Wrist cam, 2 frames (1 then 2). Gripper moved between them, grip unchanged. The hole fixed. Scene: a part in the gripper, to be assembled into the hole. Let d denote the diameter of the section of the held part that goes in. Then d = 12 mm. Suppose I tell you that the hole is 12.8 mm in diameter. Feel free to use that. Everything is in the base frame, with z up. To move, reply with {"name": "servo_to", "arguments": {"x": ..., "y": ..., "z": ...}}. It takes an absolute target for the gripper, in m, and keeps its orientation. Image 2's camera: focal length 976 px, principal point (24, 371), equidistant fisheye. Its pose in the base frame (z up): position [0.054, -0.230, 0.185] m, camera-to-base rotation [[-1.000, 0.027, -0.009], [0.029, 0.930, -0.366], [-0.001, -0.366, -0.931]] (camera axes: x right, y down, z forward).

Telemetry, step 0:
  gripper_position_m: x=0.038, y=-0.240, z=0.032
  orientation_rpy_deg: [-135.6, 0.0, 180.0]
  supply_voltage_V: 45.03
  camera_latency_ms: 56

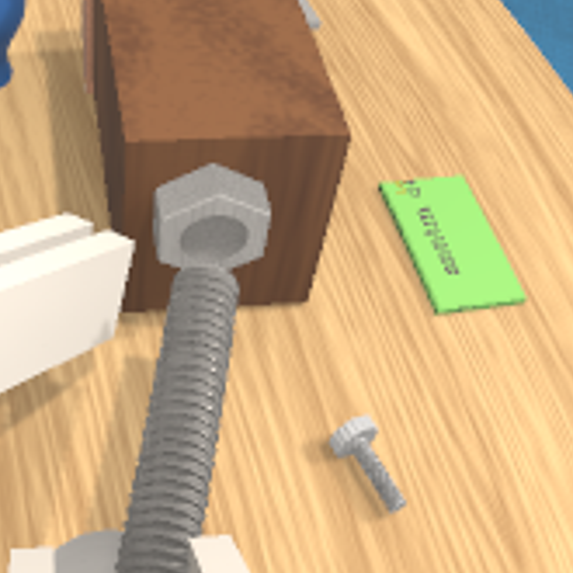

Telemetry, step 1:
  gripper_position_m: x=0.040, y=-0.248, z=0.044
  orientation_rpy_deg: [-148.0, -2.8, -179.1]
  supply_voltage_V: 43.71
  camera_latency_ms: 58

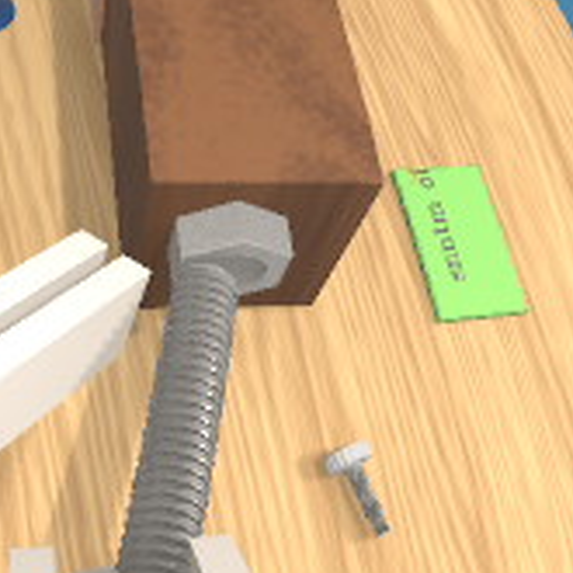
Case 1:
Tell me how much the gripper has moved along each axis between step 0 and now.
x=0.002, y=-0.008, z=0.012
